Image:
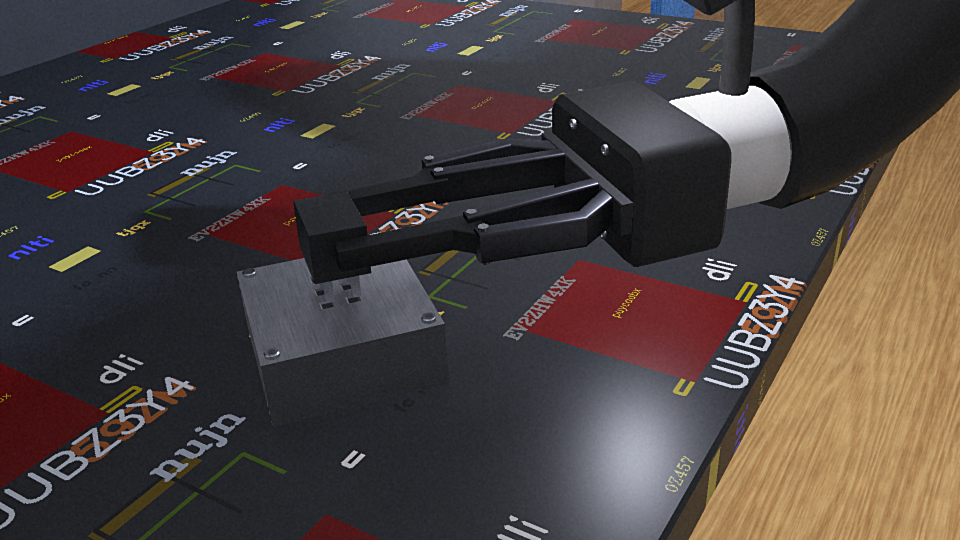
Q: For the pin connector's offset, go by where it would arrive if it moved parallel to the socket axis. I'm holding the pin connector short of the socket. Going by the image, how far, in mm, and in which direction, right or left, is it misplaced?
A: 1.6 mm, right
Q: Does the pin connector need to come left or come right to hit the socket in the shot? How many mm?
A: Left, 1.6 mm
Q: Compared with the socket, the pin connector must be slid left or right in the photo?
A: Left
